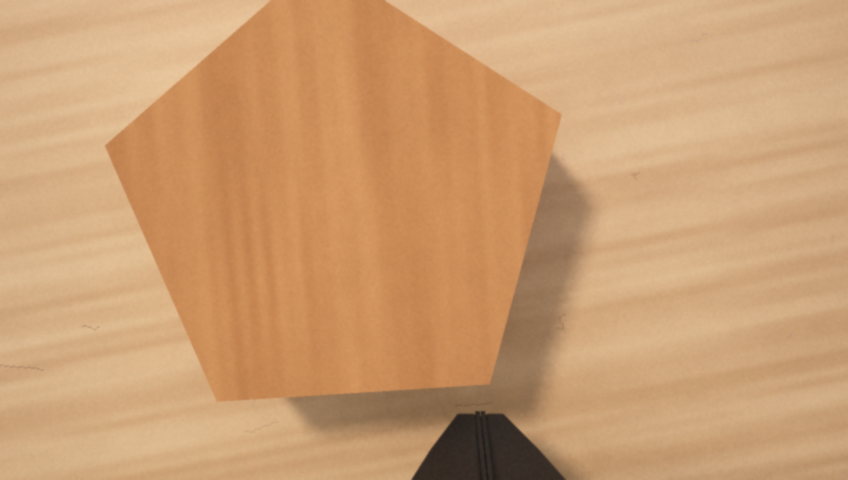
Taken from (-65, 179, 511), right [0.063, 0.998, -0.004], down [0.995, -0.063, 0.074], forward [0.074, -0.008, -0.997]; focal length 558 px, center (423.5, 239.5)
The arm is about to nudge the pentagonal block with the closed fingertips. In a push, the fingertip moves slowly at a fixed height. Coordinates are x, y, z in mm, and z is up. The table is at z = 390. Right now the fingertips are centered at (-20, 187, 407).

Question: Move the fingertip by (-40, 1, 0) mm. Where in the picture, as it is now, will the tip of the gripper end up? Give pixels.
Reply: (473, 222)

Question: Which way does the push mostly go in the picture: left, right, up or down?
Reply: up

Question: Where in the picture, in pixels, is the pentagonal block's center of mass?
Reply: (347, 204)

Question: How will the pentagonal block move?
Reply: It slides, and turns counterclockwise by about 30° (seen from above).

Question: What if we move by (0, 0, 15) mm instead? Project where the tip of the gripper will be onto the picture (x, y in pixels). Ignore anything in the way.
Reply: (487, 472)
